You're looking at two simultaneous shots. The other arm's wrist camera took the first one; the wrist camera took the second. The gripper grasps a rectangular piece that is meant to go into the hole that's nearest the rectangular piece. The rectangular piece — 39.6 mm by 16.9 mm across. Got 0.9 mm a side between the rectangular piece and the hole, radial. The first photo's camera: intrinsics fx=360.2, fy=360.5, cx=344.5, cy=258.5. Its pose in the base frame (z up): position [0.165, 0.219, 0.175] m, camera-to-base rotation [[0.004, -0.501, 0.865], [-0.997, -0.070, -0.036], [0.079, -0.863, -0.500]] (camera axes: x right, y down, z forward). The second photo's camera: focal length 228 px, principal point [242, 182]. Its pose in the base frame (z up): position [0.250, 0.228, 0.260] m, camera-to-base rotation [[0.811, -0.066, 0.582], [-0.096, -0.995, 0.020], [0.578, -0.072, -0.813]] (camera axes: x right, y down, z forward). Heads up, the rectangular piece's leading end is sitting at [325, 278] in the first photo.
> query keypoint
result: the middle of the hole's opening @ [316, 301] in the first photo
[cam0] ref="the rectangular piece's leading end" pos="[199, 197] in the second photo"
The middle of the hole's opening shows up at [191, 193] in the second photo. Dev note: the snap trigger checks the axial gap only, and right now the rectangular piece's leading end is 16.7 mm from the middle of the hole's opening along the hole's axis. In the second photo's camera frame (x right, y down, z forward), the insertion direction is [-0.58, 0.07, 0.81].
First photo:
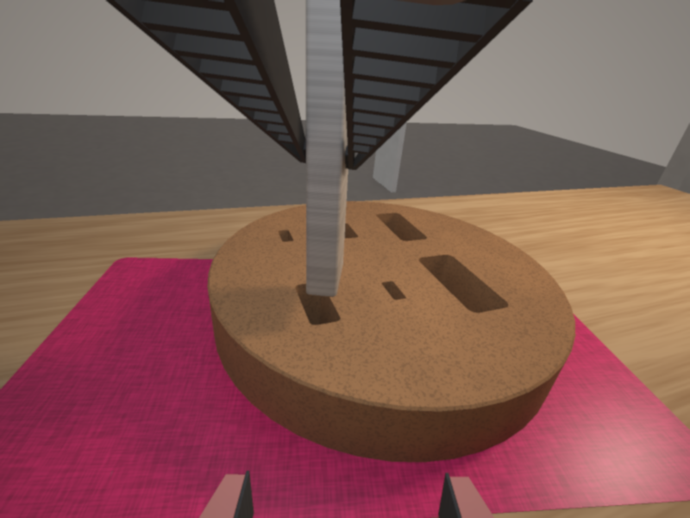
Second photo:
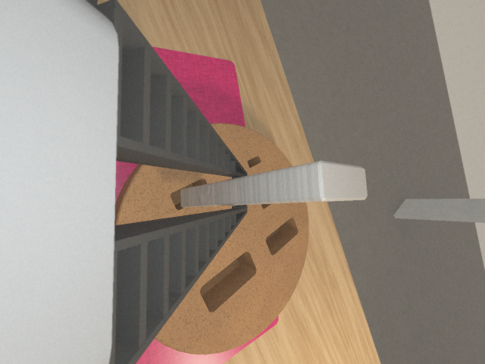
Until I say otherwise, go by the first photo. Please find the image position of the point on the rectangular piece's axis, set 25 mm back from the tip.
[327, 240]
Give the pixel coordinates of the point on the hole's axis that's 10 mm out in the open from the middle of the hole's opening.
[317, 288]
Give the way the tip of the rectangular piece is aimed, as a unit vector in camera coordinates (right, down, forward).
[-0.05, 0.88, 0.47]
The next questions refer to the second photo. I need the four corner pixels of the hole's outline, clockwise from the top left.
[169, 194], [204, 177], [211, 193], [177, 211]
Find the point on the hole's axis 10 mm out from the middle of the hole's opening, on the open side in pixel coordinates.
[195, 193]
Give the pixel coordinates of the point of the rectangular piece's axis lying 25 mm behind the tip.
[212, 196]
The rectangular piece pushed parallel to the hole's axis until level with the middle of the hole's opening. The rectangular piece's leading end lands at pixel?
[192, 198]
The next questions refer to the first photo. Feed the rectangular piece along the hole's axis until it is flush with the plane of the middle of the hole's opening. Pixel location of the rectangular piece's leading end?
[324, 301]
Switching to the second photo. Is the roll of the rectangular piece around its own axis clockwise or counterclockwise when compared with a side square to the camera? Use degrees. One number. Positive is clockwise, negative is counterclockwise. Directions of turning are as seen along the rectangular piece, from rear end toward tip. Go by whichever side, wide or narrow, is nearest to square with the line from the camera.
5
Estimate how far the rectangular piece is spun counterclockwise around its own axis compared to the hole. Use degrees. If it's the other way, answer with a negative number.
-25
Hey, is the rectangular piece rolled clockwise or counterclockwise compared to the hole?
clockwise
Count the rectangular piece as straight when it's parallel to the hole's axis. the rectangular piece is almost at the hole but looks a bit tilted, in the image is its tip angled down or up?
its tip is angled down.
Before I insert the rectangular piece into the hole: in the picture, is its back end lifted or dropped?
Lifted
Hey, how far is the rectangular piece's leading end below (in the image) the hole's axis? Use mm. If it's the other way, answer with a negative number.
5
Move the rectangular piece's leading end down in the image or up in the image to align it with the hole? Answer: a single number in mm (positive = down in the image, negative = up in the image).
-5
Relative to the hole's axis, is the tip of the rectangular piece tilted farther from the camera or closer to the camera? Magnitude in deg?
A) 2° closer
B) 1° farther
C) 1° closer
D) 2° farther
A
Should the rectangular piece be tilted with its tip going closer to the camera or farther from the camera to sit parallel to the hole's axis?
farther
